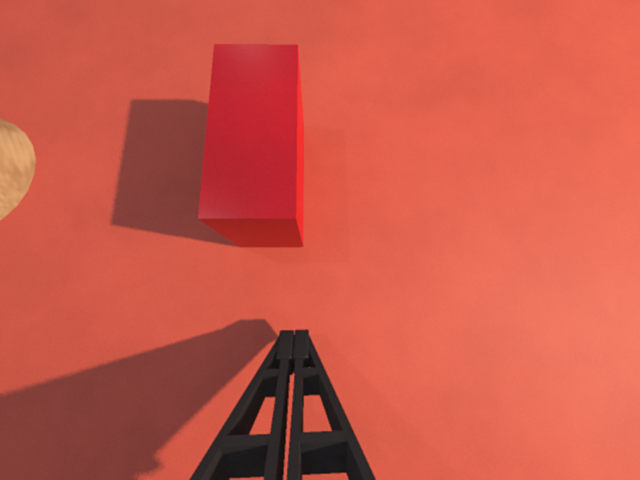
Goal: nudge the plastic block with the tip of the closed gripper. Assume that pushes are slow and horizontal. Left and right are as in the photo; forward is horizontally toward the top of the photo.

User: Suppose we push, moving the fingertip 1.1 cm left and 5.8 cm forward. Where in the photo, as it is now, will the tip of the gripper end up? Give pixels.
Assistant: [275, 212]

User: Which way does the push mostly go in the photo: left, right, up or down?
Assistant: up

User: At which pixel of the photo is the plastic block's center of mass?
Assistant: [265, 160]

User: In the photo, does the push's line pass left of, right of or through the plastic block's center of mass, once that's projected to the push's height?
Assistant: Through it

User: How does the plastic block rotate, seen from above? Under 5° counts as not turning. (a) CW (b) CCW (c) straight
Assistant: c

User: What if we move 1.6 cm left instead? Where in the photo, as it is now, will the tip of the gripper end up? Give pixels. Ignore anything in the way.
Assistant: [259, 338]
